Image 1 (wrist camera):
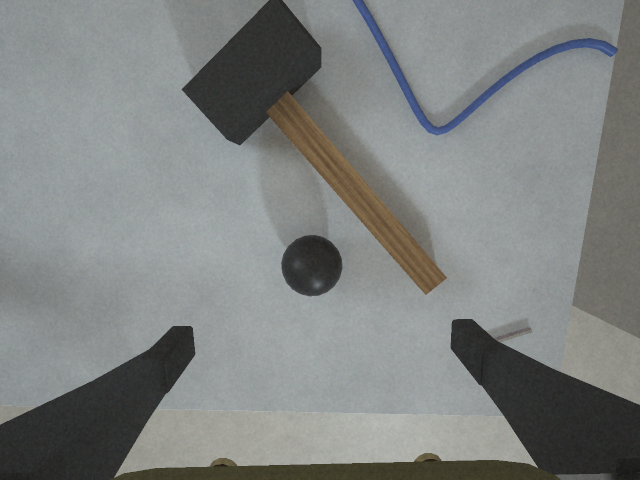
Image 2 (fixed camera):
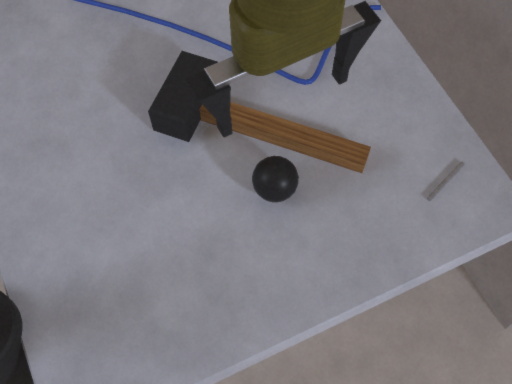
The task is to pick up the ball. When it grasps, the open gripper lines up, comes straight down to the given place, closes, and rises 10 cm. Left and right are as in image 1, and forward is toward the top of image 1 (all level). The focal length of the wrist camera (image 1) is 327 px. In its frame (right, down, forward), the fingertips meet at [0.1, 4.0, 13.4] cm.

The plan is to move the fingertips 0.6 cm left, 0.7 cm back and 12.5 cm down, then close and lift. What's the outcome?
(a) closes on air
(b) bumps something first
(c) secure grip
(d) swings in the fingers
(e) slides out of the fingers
c

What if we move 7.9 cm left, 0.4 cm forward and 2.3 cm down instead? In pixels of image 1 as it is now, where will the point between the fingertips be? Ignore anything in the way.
[155, 307]

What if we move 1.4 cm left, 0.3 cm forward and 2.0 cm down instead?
[293, 310]

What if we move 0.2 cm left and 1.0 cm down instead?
[317, 326]

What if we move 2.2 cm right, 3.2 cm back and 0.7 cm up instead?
[377, 420]
